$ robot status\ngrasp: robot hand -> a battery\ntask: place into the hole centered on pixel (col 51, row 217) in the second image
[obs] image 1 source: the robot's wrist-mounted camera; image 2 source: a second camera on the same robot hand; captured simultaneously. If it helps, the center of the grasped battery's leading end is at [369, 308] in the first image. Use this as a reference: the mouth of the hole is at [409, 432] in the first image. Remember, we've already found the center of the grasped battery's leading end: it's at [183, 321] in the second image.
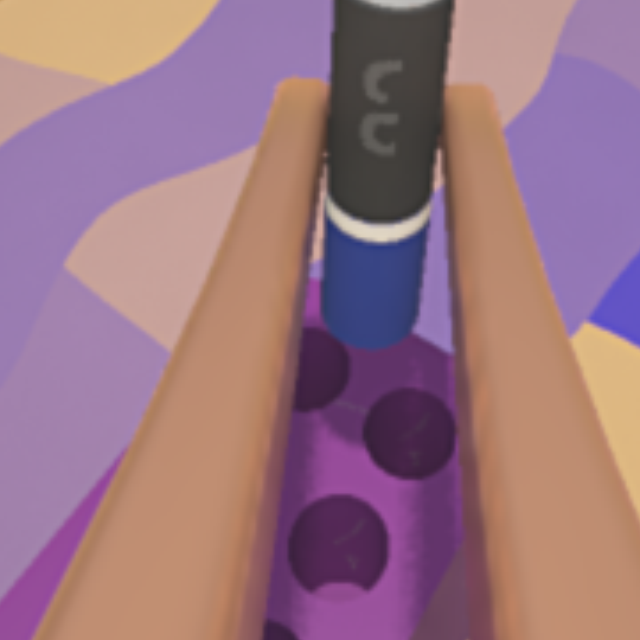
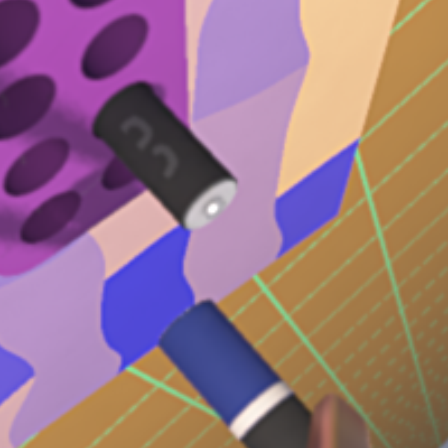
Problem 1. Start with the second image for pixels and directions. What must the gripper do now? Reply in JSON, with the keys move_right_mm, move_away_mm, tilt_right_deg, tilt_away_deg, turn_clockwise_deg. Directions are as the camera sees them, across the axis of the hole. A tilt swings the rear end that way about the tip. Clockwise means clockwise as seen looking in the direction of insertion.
{"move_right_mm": -4.6, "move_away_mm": 2.9, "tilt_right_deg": 0, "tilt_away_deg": -5, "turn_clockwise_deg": 0}
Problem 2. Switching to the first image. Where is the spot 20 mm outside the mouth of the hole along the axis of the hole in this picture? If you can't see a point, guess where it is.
[416, 340]
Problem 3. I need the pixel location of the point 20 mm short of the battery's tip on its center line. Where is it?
[380, 173]
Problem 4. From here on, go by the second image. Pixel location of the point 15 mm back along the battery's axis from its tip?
[250, 397]
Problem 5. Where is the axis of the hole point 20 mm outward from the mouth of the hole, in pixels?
[131, 309]
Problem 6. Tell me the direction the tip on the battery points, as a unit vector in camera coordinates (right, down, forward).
[-0.66, -0.73, 0.15]
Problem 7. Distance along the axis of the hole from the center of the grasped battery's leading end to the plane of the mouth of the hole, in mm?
27.9 mm
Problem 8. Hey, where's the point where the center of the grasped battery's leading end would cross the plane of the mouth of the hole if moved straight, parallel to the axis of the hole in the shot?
[68, 191]
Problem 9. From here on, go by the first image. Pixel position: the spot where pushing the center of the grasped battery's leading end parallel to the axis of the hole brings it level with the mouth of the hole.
[365, 442]
